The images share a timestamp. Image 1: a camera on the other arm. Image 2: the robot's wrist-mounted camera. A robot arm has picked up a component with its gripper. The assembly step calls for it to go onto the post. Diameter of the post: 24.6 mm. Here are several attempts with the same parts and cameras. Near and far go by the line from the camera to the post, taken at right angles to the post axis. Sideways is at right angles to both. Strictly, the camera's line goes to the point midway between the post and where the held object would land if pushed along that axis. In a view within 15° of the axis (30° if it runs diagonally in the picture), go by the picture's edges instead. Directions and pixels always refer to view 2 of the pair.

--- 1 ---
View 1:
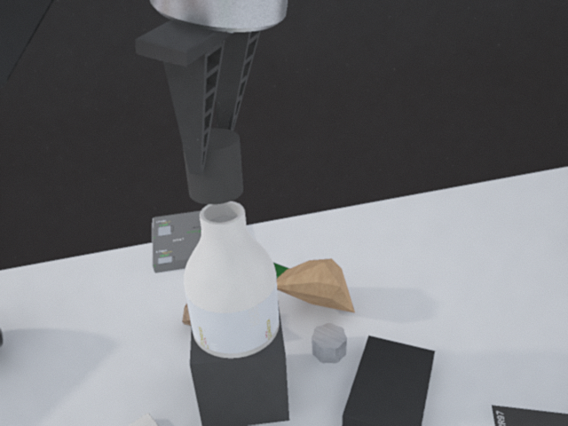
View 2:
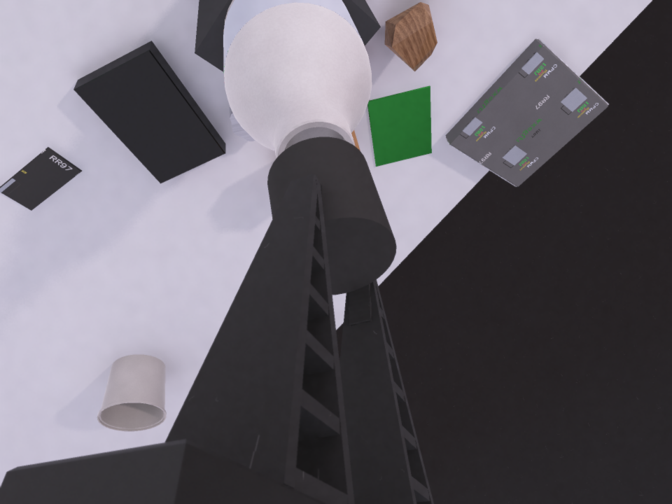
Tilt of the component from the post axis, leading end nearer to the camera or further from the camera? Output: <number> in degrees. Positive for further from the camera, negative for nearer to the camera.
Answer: -3
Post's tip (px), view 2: (316, 156)
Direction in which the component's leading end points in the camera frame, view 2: [-0.19, -0.75, 0.64]

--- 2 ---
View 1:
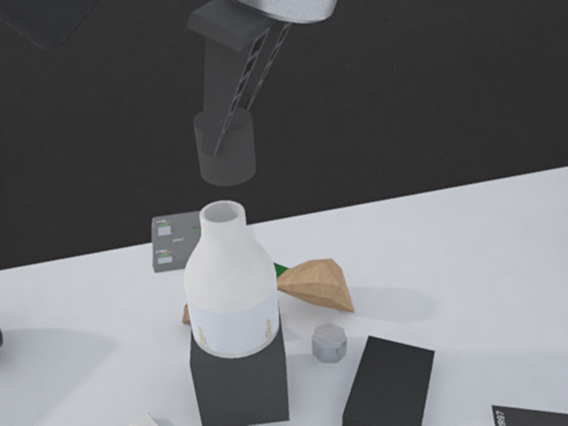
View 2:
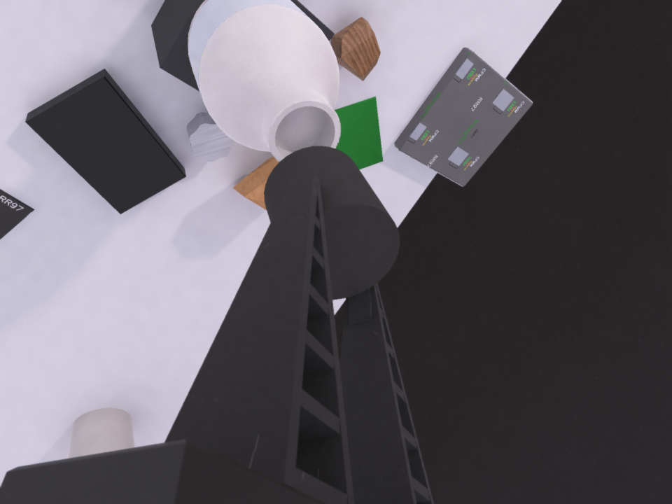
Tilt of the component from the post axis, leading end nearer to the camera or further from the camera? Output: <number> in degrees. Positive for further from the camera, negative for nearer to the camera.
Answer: 4
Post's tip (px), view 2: (305, 136)
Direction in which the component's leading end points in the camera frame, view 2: [-0.28, -0.60, 0.75]

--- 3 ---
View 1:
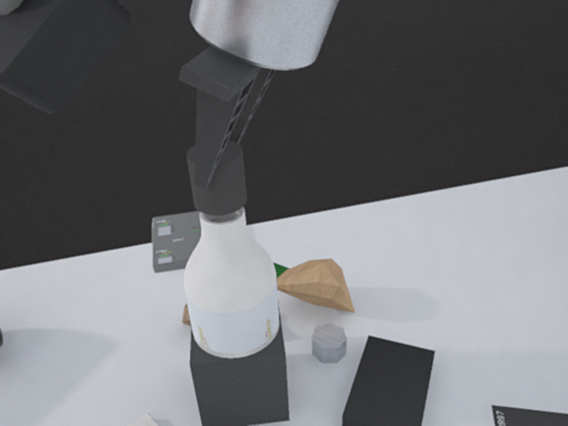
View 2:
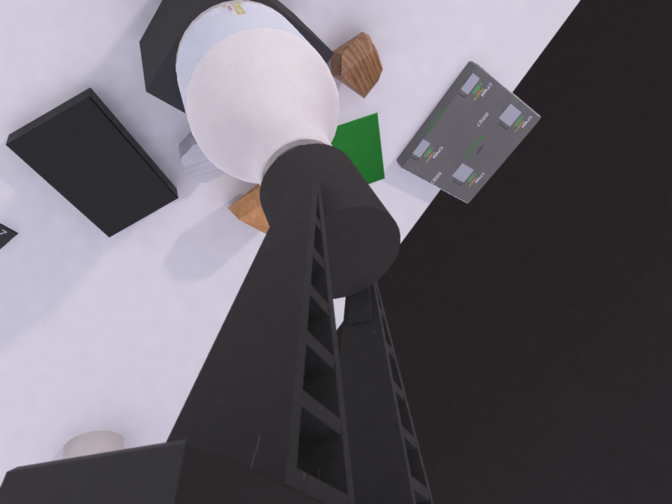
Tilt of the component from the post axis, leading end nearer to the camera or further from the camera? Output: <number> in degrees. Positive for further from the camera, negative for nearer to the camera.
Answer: 0
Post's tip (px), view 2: (301, 176)
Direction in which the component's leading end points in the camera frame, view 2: [-0.34, -0.63, 0.70]

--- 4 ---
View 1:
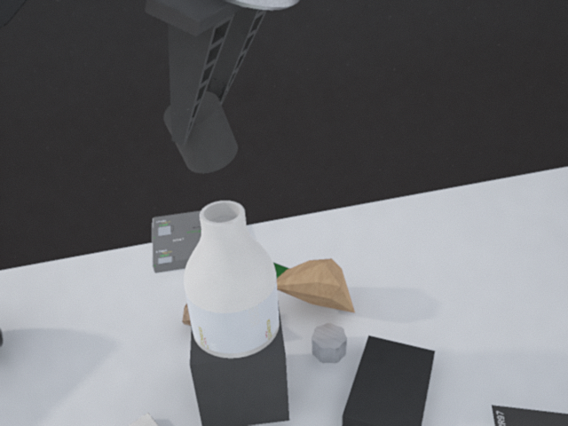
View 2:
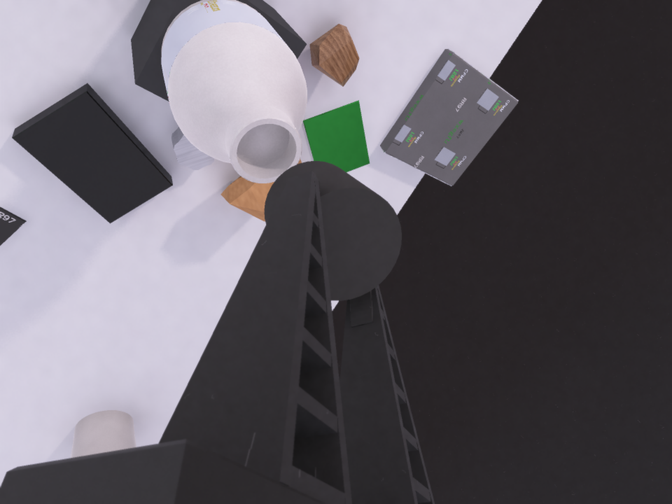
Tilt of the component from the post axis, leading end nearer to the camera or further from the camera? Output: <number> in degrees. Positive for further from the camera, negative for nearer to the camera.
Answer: 17
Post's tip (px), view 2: (267, 152)
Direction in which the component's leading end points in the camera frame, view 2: [-0.31, -0.37, 0.87]

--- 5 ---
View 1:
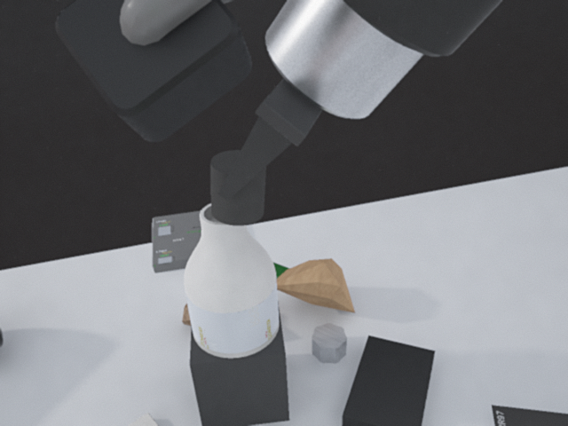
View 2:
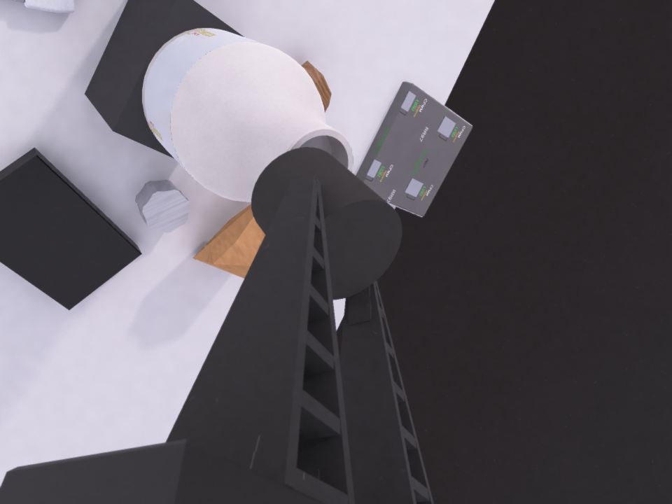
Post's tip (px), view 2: (319, 170)
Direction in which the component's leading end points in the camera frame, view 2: [-0.48, -0.55, 0.68]

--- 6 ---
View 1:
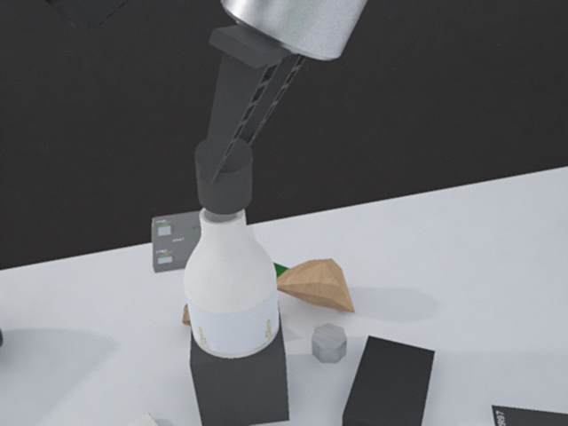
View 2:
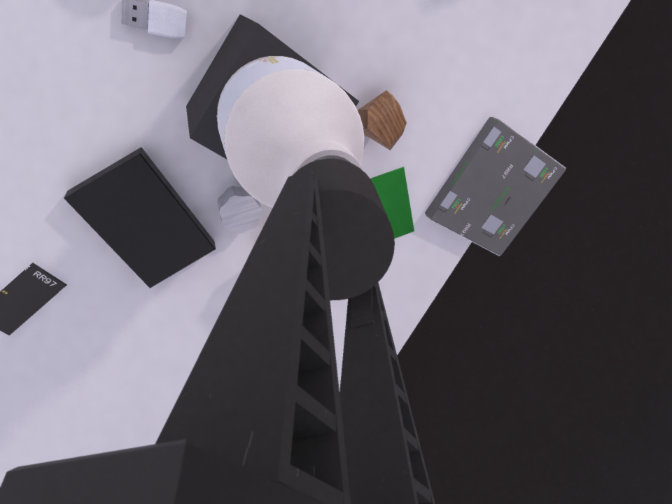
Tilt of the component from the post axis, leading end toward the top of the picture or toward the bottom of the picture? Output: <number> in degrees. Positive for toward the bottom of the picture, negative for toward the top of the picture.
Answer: 6
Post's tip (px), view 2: (328, 186)
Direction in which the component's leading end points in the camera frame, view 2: [-0.05, -0.41, 0.91]
